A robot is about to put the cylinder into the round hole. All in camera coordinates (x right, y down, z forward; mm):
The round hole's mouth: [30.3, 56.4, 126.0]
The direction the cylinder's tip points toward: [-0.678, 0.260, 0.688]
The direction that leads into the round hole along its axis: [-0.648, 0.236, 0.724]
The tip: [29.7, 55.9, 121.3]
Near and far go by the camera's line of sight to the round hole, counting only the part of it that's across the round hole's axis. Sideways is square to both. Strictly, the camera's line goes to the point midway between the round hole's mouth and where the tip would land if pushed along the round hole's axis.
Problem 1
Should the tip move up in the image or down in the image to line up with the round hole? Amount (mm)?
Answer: up, 1 mm
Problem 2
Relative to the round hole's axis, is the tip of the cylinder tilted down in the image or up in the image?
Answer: down
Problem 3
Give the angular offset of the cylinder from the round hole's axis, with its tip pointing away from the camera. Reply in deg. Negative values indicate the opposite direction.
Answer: -2
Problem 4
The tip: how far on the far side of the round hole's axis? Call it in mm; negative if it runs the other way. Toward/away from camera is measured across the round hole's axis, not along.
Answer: -3
